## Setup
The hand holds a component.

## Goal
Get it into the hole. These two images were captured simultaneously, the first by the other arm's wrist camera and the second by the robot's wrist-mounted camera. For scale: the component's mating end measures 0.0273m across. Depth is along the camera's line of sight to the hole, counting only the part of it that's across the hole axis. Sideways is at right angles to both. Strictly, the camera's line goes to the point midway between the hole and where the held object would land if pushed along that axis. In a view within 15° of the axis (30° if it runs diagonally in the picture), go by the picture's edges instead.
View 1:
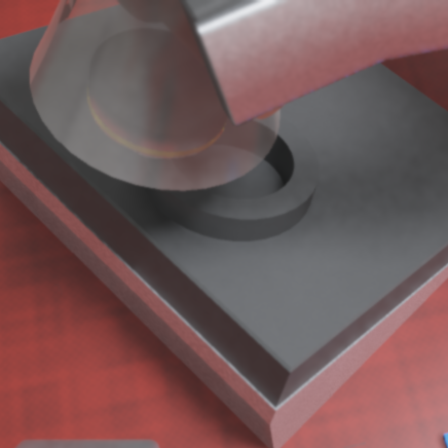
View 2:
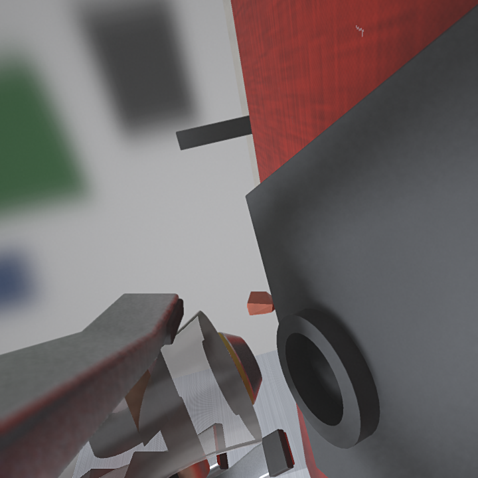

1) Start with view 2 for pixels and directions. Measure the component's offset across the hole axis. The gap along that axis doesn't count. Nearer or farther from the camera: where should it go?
nearer
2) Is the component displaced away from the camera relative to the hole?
Yes
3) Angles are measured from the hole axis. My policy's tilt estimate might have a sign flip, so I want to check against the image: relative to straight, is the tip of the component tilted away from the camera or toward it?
The tip is tilted toward the camera.
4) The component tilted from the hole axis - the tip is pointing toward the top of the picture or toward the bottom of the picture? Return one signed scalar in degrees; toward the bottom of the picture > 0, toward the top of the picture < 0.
-7.2
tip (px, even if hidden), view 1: (154, 124)
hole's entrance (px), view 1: (233, 154)
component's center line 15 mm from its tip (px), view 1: (165, 71)
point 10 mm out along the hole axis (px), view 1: (240, 120)
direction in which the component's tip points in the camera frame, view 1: [-0.31, 0.50, 0.81]
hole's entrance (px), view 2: (310, 377)
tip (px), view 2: (249, 358)
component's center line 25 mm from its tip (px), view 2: (186, 394)
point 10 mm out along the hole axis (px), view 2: (284, 389)
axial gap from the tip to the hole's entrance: 12 mm
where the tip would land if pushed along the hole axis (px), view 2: (277, 347)
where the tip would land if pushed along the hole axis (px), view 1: (150, 168)
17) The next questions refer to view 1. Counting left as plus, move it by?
-18 mm
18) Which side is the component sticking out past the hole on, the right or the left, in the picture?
left
